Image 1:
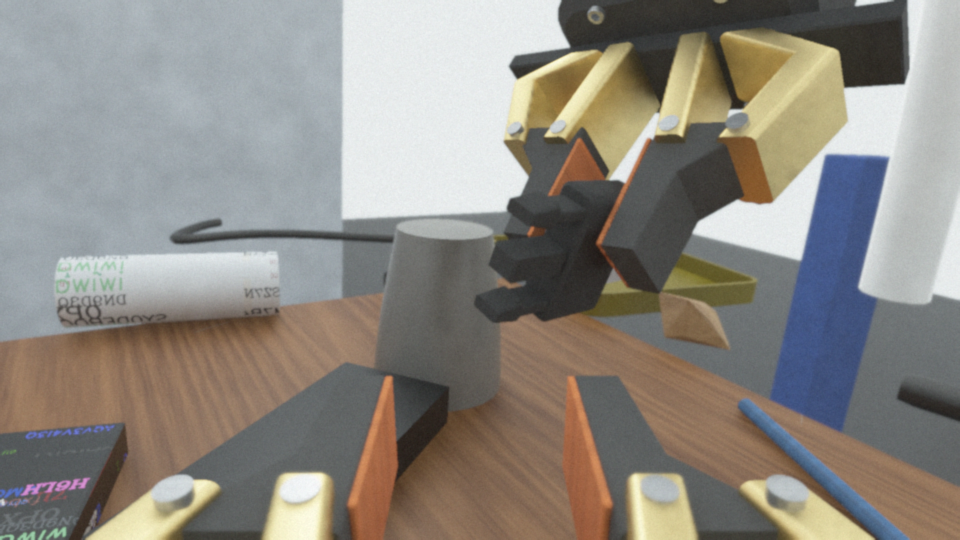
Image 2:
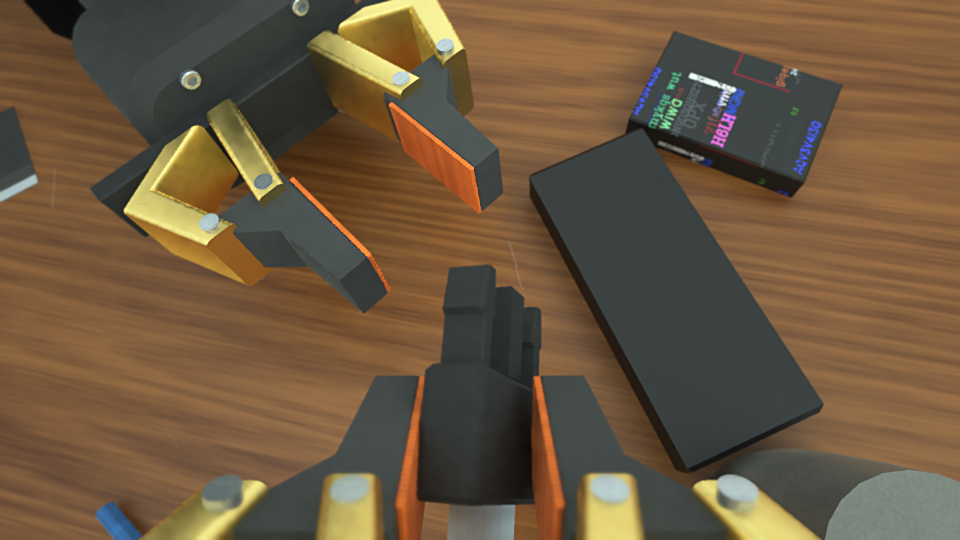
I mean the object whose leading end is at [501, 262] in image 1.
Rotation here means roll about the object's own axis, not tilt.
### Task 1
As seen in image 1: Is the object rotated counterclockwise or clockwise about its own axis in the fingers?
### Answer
Clockwise
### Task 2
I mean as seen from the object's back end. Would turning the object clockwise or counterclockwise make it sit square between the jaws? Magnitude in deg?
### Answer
24° clockwise
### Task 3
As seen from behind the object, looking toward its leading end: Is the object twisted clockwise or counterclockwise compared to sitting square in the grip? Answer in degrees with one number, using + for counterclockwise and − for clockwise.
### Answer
24
